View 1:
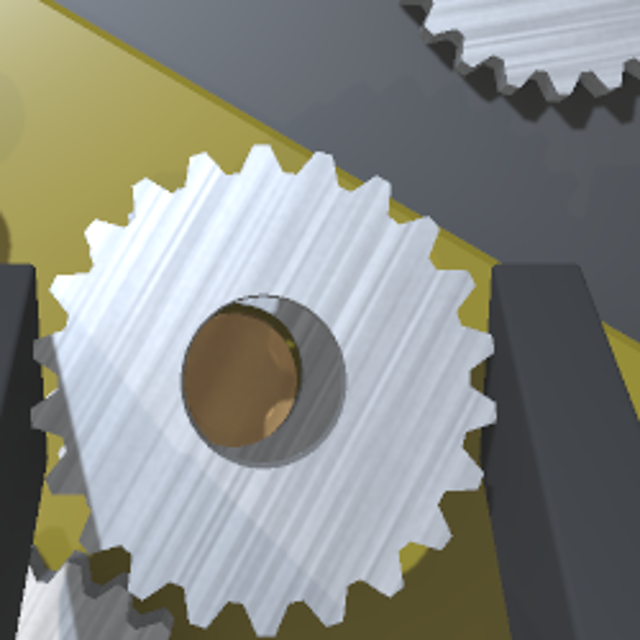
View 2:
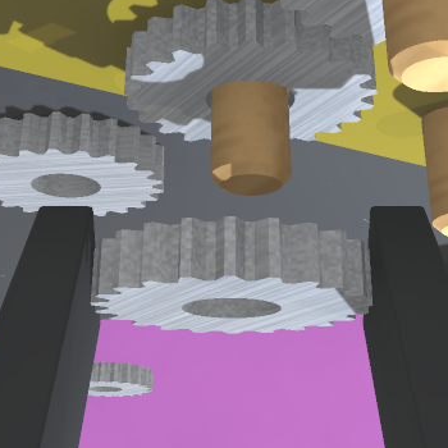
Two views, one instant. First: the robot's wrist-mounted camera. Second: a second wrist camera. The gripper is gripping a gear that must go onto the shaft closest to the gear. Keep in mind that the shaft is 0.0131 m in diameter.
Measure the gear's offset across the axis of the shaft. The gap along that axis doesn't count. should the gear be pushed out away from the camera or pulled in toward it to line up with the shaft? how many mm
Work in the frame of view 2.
pulled in toward the camera, 0.8 mm
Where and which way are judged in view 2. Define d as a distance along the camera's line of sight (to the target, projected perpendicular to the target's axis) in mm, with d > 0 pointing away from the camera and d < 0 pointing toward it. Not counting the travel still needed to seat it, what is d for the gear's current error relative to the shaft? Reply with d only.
0.8
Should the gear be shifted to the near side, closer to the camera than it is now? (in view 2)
Yes
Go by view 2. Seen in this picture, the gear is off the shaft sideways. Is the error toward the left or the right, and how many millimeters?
Toward the left, 3.1 mm
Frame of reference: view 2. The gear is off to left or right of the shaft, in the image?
Left
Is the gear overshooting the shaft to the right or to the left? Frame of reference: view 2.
left
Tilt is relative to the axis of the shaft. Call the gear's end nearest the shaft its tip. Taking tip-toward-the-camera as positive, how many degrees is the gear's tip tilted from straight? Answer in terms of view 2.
2 degrees
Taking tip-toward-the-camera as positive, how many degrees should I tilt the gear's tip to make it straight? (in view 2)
-2 degrees
